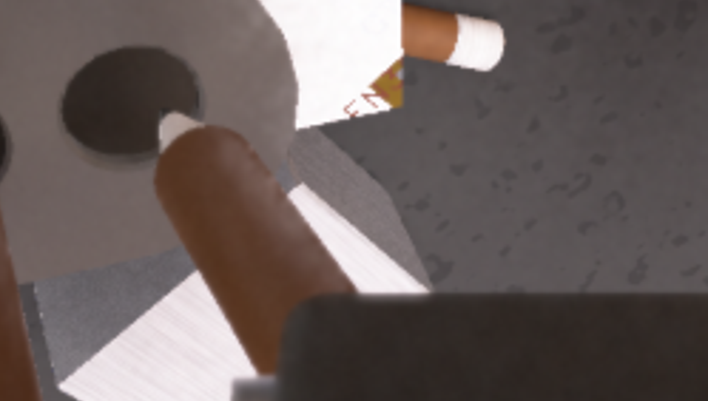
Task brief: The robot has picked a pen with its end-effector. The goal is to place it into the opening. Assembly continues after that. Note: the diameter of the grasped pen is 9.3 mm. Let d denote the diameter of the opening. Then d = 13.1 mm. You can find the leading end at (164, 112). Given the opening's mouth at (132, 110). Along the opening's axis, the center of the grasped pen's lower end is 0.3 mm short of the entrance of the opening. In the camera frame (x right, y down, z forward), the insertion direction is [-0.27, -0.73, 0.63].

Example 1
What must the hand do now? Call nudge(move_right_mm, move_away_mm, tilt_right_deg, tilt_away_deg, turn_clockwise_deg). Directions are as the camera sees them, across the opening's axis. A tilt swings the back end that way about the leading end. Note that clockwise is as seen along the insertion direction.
nudge(-2.8, -1.1, -5, 15, 0)
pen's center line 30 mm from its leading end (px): (246, 237)
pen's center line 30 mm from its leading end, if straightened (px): (238, 323)
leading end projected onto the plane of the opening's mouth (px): (163, 110)
